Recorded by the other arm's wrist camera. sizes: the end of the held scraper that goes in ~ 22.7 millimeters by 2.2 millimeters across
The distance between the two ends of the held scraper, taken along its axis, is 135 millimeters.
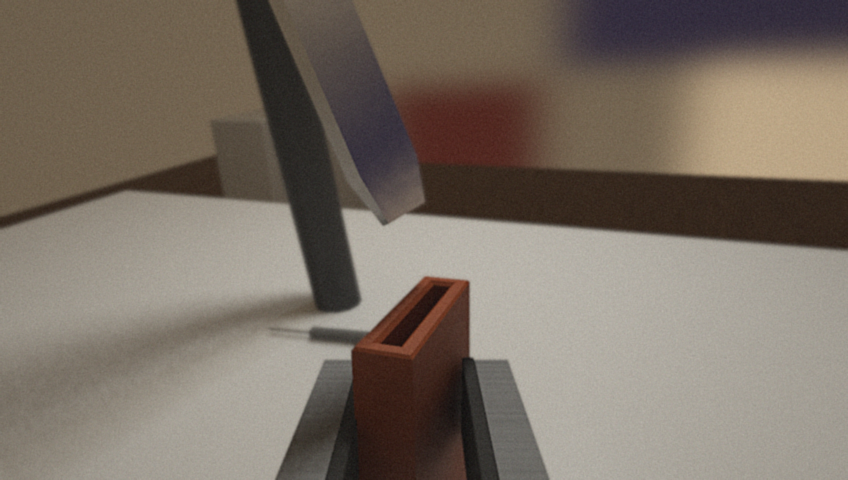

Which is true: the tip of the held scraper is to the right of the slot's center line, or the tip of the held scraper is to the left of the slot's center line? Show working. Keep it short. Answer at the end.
Tip at [405, 213], slot at [419, 308]
Gap along the axis ≈ 12.7 mm
Pushed straight in, it lands at [407, 286]
Its miss has a component of 10.7 px to the left
Scale that way ≈ 6.25 px/mm
Offset = 10.7 / 6.25 = 1.7 mm
Final answer: left
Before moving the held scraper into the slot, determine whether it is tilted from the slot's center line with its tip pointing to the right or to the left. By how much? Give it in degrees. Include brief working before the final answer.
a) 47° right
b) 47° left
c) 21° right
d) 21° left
Tip at [405, 213]
30 mm back along its center line: [330, 34]
If it were straight, that would be at [399, 13]
The difference has a component of 72.6 px to the left
At about 6.65 px/mm, that's 72.6 / 6.65 = 10.9 mm
Its tail end leans asin(10.9 / 30) = 21° that way, so its tip points to the right
Final answer: c
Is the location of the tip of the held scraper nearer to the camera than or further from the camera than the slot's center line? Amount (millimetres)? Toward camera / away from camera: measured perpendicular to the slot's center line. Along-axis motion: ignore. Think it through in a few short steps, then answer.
Tip at [405, 213], slot at [419, 308]
Gap along the axis ≈ 12.7 mm
Pushed straight in, it lands at [407, 286]
Its miss has a component of 22.2 px further from the camera
Scale that way ≈ 2.34 px/mm
Offset = 22.2 / 2.34 = 9.5 mm
Final answer: 9.5 mm further
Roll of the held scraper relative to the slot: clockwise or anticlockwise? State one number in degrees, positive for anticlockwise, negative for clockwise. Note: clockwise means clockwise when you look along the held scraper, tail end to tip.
-1
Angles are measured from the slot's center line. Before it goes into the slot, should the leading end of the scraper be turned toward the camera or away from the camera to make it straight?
away
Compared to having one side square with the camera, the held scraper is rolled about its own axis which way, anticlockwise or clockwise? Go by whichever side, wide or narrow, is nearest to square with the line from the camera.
clockwise
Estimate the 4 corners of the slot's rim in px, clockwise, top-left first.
[433, 281], [450, 283], [400, 344], [378, 341]
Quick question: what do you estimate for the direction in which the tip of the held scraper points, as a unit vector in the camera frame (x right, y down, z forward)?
[0.39, 0.91, 0.13]
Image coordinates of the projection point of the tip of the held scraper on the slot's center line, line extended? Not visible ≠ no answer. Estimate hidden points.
[417, 227]
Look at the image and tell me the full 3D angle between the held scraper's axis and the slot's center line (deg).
23
